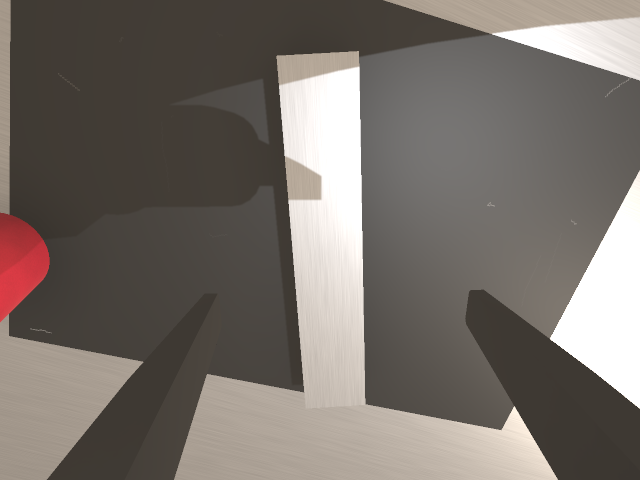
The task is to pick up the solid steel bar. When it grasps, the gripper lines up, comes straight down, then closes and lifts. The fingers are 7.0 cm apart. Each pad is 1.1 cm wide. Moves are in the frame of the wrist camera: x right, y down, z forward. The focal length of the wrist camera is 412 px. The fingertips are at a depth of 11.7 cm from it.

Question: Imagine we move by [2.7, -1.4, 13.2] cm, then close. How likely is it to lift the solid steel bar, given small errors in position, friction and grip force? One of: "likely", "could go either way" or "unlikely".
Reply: unlikely

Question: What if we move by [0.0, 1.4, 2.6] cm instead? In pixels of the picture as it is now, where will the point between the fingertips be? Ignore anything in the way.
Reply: [340, 336]

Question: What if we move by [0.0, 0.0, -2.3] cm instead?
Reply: [350, 324]

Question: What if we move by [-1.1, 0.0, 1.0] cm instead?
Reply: [305, 301]

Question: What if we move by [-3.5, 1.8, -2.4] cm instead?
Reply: [194, 403]
